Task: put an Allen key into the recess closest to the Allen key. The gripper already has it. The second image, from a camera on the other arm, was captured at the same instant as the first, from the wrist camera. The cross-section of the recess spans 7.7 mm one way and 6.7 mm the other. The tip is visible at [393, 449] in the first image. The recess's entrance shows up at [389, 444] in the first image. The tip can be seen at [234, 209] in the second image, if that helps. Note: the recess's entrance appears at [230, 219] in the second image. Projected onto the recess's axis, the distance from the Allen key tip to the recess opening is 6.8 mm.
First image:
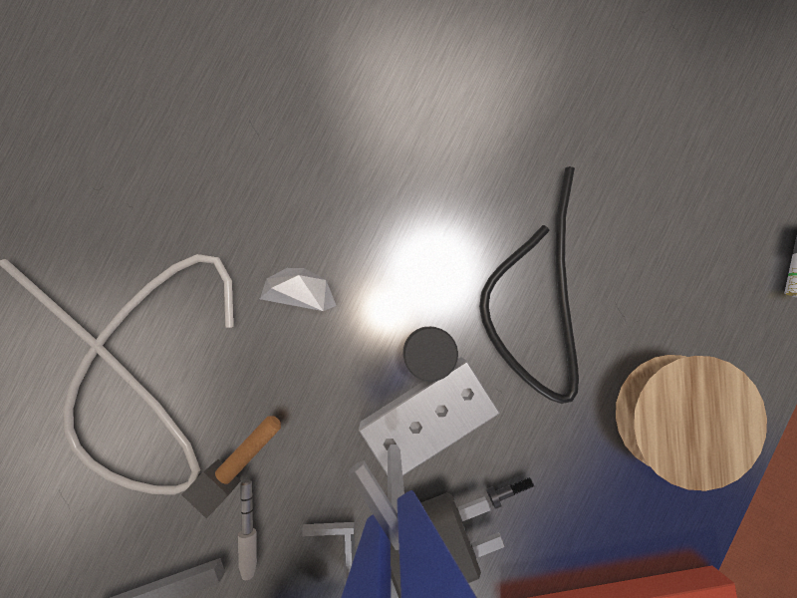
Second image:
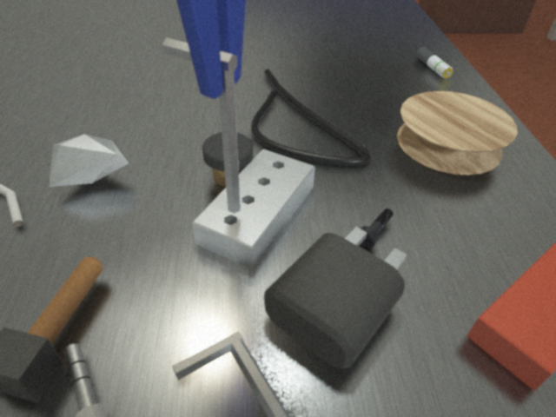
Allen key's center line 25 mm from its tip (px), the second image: [231, 169]
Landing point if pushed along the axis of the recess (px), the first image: [393, 445]
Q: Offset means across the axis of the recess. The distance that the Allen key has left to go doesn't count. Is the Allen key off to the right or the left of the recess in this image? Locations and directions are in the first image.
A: The right
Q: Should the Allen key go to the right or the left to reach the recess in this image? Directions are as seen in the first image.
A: The left
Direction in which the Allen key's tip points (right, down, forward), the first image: [-0.01, 0.02, 1.00]
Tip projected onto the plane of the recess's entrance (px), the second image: [234, 219]
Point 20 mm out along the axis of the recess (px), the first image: [390, 458]
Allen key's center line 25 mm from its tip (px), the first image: [394, 469]
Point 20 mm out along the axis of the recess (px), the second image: [228, 189]
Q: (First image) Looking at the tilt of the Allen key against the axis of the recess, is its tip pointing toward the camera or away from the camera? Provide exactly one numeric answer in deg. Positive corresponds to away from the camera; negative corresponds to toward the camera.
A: 0.0
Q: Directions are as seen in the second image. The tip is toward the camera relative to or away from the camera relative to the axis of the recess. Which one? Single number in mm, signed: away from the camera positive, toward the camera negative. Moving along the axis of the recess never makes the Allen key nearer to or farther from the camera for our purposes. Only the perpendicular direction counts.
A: 0.4
